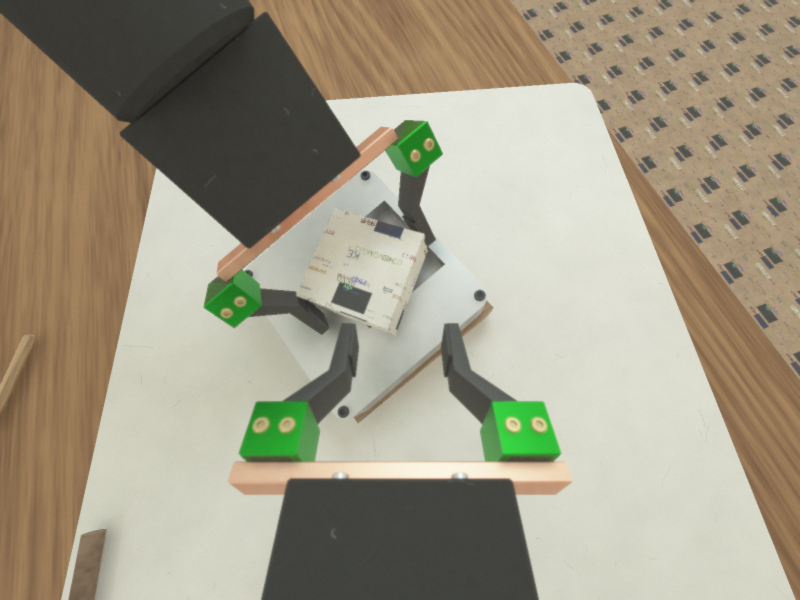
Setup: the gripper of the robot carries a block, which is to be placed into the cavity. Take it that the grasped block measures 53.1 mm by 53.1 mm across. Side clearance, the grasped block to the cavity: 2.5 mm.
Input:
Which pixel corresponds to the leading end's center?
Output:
(370, 278)
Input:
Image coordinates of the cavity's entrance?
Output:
(377, 261)
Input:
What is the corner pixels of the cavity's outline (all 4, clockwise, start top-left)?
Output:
(314, 259), (384, 200), (445, 264), (369, 328)
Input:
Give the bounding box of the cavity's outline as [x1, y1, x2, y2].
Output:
[314, 200, 445, 328]
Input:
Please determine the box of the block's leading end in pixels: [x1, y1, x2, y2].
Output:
[314, 227, 427, 335]
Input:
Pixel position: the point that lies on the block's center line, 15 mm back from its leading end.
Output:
(363, 270)
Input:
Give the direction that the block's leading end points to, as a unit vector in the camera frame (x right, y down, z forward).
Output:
[0.16, 0.22, 0.96]
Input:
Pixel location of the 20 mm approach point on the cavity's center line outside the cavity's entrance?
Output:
(368, 249)
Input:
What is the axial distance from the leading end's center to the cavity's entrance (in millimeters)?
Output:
1.4
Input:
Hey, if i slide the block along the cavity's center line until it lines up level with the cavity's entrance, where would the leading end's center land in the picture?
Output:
(371, 279)
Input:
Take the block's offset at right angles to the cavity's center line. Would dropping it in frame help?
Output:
No
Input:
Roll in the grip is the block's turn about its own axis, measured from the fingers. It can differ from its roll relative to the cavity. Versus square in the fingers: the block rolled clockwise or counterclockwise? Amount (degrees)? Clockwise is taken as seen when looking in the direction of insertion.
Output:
30° counterclockwise
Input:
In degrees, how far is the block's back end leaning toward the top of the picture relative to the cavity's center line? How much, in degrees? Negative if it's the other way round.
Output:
1
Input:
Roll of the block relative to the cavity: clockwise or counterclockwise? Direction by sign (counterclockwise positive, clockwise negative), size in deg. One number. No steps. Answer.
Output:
30
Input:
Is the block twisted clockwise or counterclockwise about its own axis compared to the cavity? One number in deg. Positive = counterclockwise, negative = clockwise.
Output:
30
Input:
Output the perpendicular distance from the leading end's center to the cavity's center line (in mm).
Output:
11.5
